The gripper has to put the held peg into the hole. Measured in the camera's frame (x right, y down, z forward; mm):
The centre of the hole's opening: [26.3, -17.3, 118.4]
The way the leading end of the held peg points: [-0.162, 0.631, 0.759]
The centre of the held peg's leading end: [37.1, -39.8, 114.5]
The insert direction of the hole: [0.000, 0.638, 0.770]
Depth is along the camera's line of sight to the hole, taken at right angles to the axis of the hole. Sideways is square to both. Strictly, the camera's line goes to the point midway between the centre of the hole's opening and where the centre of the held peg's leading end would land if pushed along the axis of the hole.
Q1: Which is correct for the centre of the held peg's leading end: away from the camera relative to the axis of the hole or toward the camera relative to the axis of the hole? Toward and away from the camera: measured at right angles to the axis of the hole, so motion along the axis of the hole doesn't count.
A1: away

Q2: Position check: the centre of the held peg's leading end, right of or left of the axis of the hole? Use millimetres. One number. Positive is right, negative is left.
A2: +6

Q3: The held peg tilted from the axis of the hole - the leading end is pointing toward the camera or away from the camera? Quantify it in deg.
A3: toward, 3°

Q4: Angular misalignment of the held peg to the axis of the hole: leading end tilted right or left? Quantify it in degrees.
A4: left, 9°
